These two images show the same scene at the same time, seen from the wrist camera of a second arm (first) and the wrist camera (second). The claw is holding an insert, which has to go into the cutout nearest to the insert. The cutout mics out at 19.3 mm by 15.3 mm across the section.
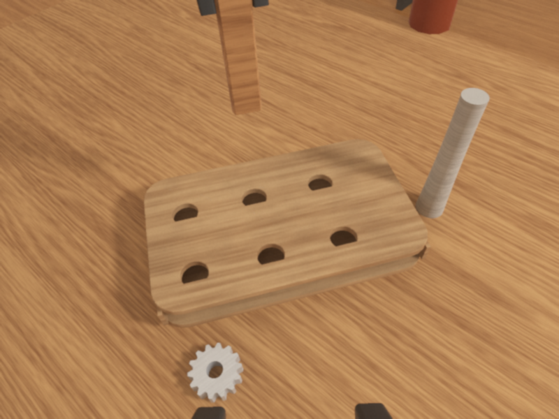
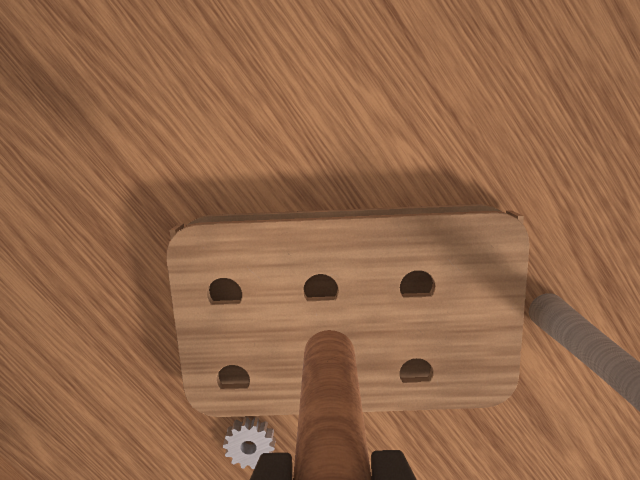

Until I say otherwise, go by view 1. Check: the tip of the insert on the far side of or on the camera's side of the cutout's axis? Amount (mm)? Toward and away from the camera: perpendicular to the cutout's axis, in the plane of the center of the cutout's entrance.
6.5 mm to the far side

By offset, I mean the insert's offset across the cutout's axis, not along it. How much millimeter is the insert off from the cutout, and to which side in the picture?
2.7 mm to the right

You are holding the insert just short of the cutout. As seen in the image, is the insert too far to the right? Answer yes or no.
Yes

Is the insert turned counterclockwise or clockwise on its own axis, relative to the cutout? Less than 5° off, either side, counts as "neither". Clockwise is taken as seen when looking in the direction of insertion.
neither

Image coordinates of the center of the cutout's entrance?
[254, 197]

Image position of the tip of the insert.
[246, 108]

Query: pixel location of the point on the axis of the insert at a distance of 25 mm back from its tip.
[242, 73]

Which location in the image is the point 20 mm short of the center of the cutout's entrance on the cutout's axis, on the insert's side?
[251, 180]

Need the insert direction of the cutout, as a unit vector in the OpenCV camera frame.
[0.03, 0.61, 0.79]

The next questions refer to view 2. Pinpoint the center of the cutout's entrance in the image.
[320, 290]

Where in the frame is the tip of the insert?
[329, 352]

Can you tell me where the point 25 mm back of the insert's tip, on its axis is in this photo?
[330, 391]

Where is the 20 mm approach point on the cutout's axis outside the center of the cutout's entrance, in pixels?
[320, 305]

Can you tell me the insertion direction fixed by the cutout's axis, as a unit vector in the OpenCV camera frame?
[0.00, -0.25, 0.97]

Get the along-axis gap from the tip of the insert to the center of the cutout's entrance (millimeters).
79.5

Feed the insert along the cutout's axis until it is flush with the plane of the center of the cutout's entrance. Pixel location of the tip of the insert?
[326, 280]

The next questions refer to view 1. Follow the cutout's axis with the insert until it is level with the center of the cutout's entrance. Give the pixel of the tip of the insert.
[256, 191]

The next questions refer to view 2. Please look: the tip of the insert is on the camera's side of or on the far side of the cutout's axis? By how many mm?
6.2 mm to the camera's side

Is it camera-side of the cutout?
Yes.
